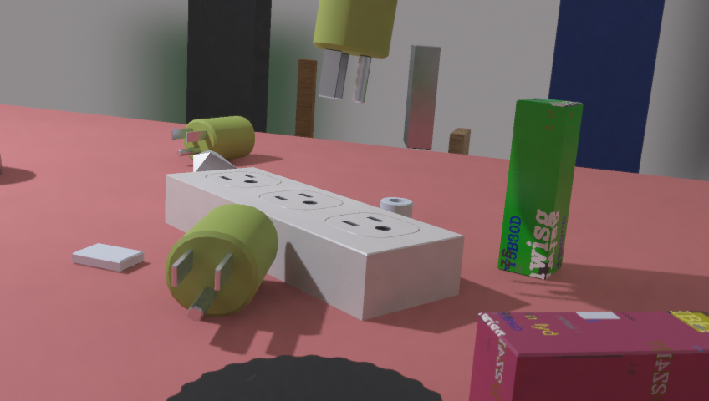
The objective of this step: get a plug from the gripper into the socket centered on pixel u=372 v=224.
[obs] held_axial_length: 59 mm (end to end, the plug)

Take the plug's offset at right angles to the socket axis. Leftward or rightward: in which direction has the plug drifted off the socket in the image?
Leftward

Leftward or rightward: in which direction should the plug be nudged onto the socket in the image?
Rightward

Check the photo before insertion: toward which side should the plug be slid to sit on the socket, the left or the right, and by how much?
The right, 14.1 mm

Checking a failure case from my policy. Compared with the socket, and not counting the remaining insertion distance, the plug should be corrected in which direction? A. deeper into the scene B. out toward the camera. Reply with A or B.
B

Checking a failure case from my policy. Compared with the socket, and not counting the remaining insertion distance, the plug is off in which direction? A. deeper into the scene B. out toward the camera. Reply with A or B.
A

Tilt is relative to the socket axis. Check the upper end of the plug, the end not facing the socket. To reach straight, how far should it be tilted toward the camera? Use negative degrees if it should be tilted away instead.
5°

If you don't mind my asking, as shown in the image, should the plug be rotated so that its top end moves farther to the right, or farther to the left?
Its top end should move 5° farther to the left.

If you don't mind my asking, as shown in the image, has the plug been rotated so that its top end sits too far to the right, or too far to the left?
Its top end sits 5° too far to the right.
